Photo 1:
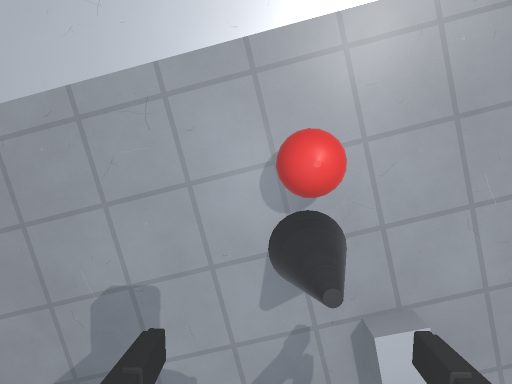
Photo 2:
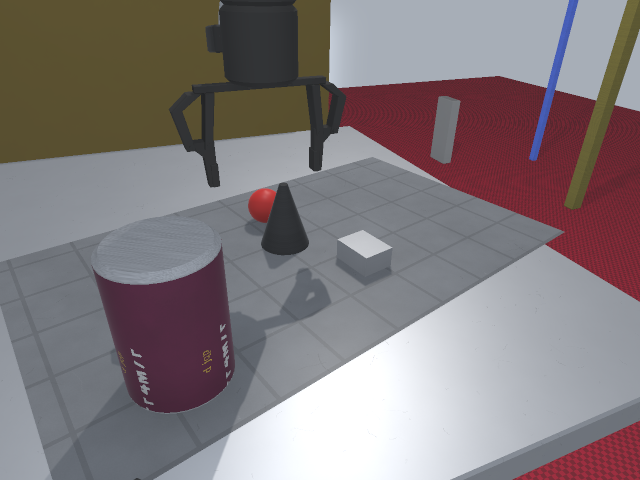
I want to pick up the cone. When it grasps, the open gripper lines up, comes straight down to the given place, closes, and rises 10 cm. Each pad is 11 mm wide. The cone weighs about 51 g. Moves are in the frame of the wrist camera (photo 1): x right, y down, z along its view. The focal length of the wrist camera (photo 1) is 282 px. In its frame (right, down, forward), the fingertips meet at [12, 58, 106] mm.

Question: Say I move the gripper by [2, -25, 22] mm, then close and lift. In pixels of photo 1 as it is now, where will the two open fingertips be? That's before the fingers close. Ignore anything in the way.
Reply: [186, 264] and [390, 265]

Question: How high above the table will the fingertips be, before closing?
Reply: 59 mm

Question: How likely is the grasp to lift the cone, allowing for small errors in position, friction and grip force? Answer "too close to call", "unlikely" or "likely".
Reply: unlikely

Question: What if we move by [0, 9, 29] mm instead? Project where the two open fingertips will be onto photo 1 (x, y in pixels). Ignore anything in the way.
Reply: [185, 330] and [378, 332]

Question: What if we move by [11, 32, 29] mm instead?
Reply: [207, 378] and [400, 381]

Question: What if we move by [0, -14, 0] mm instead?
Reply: [166, 308] and [412, 310]

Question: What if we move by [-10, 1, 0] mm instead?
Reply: [140, 348] and [386, 351]

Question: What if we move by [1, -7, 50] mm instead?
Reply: [196, 282] and [362, 284]

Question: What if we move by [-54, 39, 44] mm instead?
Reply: [91, 372] and [264, 375]
